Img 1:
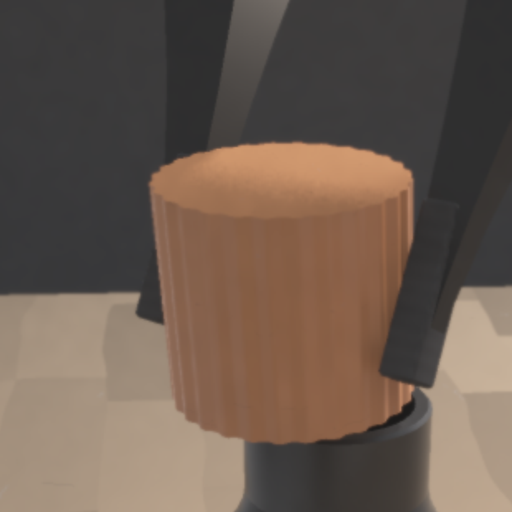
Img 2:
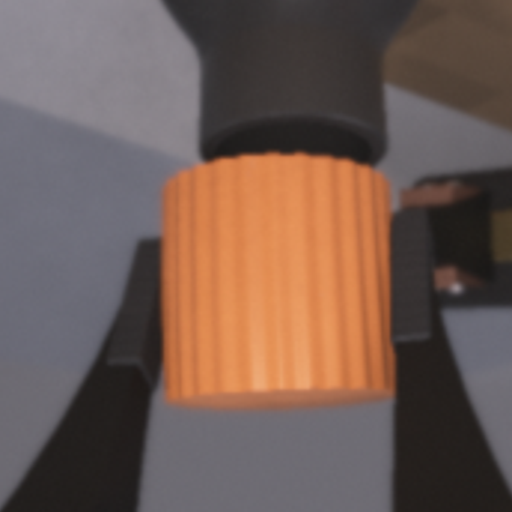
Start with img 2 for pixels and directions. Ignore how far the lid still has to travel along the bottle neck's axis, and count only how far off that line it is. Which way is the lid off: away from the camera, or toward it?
away

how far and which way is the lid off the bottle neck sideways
2.6 mm left

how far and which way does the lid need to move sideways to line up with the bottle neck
2.6 mm right

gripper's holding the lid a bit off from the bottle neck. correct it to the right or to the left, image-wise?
to the right

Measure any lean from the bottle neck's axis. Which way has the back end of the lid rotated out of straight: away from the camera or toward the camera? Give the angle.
Away from the camera, 4°

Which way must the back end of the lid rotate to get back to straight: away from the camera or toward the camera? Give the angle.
Toward the camera, 4°
